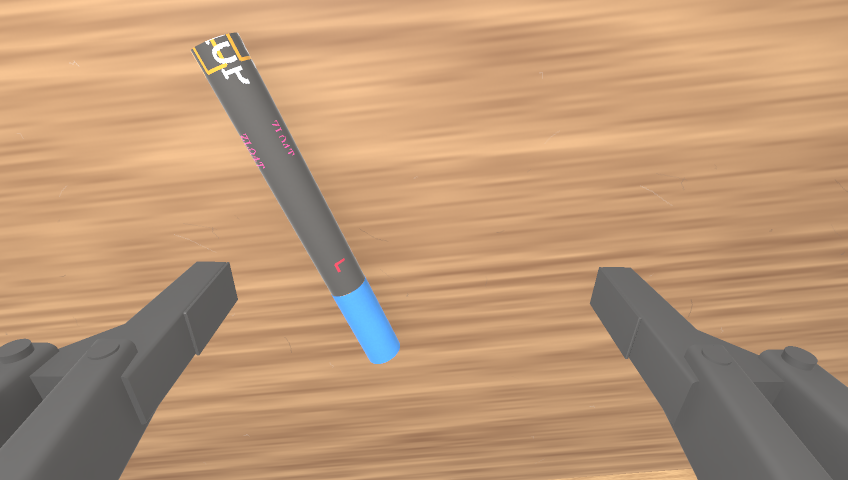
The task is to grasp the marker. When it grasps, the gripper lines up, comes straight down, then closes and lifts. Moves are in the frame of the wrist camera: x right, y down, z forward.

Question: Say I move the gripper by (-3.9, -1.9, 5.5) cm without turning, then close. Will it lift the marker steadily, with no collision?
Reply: Yes

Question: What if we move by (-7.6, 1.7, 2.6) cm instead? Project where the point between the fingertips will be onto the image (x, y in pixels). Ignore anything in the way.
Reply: (185, 326)
